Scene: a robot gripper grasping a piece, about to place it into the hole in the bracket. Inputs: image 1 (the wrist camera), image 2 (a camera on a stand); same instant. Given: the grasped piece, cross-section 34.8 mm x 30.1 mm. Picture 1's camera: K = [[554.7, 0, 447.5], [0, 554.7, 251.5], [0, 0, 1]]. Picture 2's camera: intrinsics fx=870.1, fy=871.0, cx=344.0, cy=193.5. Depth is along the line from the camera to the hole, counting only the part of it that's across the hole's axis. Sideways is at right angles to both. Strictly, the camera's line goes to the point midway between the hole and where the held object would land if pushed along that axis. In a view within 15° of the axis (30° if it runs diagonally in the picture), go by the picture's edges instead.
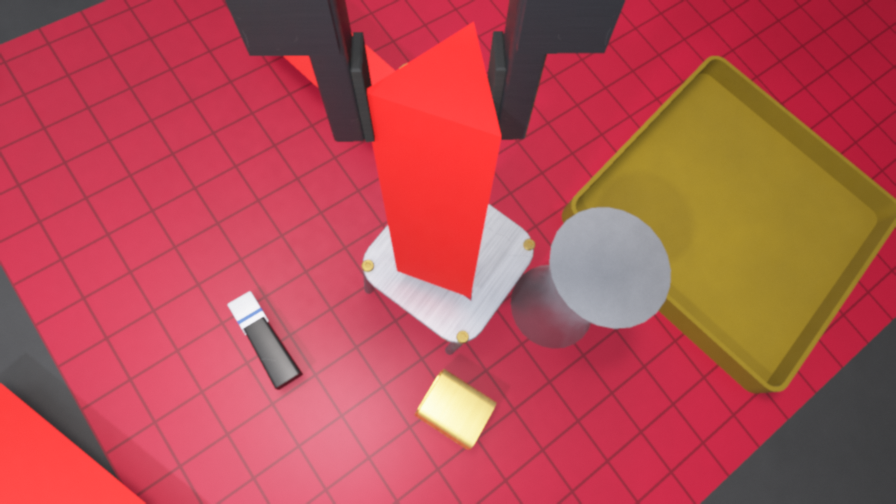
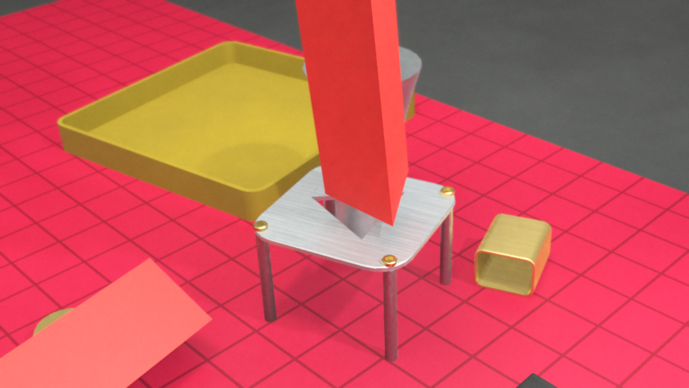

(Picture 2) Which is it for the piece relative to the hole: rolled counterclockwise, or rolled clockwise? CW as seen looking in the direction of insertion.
Counterclockwise
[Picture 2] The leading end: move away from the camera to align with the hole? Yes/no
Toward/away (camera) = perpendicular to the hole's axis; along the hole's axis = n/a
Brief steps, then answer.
Picture 2: leading end at [375, 196], hole at [359, 208]
Picture 1: leading end at [441, 264], hole at [451, 258]
Let g be the gap along the axis, d the offset away from picture 2's camera, and s the offset to the right in picture 2
s ≈ 6.5 mm
In picture 2 it looks 4.5 mm out along the axis: 0.85 g + 0.53 d - 0.01 s = 4.5
In picture 1 it looks -3.1 mm across the axis (right is positive): 0.96 d + 0.27 s = -3.1
Solving: g = 8.5 mm, d = -5.1 mm
Answer: Yes
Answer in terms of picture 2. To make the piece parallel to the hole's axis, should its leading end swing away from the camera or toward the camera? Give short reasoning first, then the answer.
If it were straight, the piece would be seen about 59° from end-on
It's seen about 53° from end-on
Its top leans 59 - 53 = 6° toward the camera, so its leading end points away from the camera
Answer: Toward
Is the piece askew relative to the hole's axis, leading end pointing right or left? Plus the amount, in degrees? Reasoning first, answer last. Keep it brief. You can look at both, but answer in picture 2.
Leading end at [375, 196]
50 mm back along its center line: [362, 83]
If it were straight, that would be at [371, 75]
The difference has a component of 9.2 px left
At about 2.83 px/mm, that's 9.2 / 2.83 = 3.3 mm
Its top leans asin(3.3 / 50) = 4° that way, so its leading end points right
Answer: 4° right
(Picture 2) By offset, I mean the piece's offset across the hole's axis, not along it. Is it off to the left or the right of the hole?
right
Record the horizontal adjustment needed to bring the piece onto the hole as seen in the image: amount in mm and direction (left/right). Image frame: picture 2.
6.5 mm left
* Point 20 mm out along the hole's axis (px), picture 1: [457, 244]
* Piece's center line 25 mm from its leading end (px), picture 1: [442, 242]
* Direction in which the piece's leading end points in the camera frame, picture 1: [-0.02, 0.38, 0.93]
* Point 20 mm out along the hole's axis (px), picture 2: [357, 164]
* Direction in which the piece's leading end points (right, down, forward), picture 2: [0.11, 0.79, 0.60]
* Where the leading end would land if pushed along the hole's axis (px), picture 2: [375, 214]
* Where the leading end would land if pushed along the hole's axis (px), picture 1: [439, 269]
